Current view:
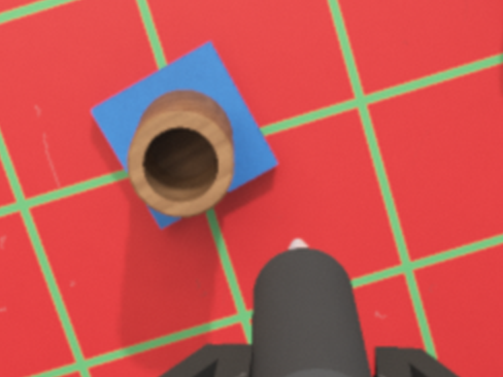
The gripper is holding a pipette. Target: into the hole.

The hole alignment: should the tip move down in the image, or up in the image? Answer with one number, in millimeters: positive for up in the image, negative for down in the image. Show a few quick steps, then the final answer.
Tip at (297, 245), hole at (180, 165)
Gap along the axis ≈ 38.0 mm
Pushed straight in, it lands at (285, 190)
Its miss has a component of 26.8 px down in the image
Scale that way ≈ 6.4 px/mm
Offset = 26.8 / 6.4 = 4.2 mm
Final answer: +4.2
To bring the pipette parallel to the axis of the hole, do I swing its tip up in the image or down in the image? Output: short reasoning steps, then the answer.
Tip at (297, 245)
30 mm back along its center line: (304, 313)
If it were straight, that would be at (311, 305)
The difference has a component of 7.7 px down in the image
At about 8.66 px/mm, that's 7.7 / 8.66 = 0.9 mm
Its back end leans asin(0.9 / 30) = 2° that way, so its tip points up in the image
Final answer: Down
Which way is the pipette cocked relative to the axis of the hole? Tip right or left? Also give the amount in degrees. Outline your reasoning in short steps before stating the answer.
Tip at (297, 245)
30 mm back along its center line: (304, 313)
If it were straight, that would be at (311, 305)
The difference has a component of 6.5 px left
At about 8.96 px/mm, that's 6.5 / 8.96 = 0.7 mm
Its back end leans asin(0.7 / 30) = 1° that way, so its tip points right
Final answer: 1° right
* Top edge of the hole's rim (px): (179, 127)
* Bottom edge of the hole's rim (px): (181, 202)
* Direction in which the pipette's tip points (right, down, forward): [-0.03, -0.35, 0.93]
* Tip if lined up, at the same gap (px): (172, 215)
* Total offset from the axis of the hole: 16.8 mm
